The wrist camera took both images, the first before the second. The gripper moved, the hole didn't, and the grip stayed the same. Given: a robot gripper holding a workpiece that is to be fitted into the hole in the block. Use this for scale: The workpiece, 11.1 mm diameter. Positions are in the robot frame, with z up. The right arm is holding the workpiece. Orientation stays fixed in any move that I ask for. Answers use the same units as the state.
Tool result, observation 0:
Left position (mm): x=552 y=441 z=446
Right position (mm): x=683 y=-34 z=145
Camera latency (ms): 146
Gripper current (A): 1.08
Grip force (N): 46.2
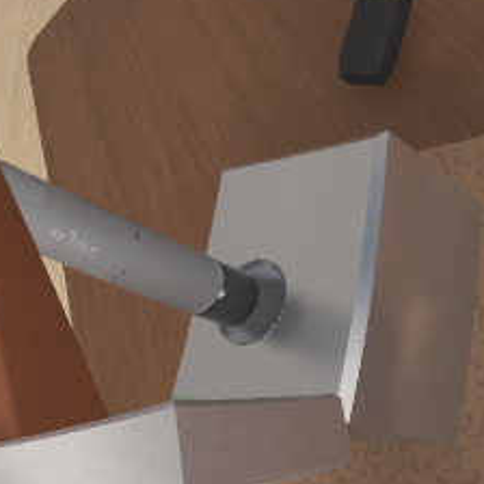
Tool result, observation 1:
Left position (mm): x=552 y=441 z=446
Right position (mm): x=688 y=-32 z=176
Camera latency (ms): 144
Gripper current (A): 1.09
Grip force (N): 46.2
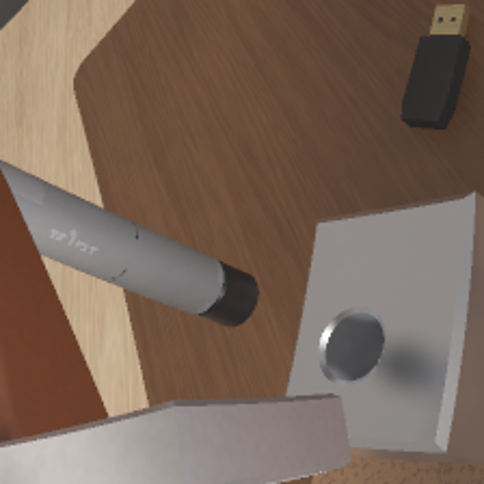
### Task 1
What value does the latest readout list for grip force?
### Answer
46.2 N

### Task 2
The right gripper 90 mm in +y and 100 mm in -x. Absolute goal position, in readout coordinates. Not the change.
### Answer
x=588 y=58 z=176
